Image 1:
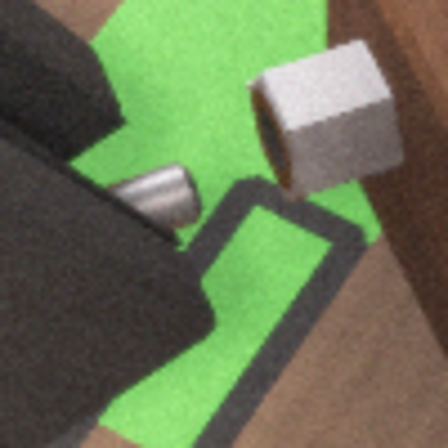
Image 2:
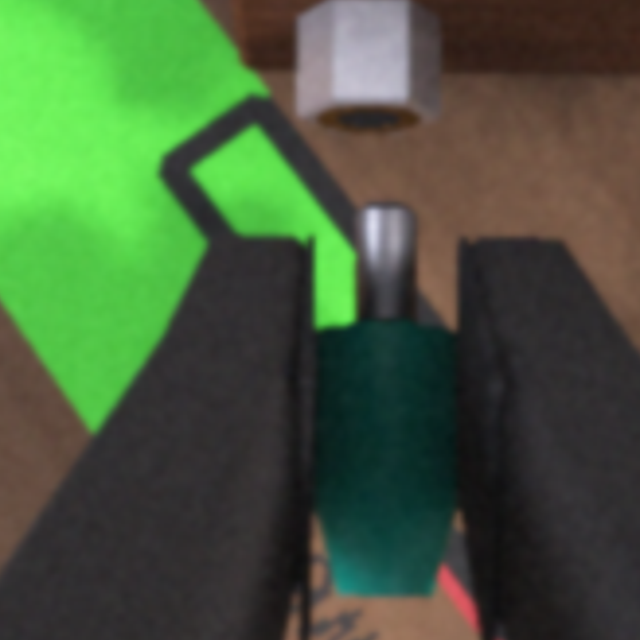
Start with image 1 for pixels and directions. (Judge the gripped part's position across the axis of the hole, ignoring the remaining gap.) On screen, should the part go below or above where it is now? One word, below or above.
above
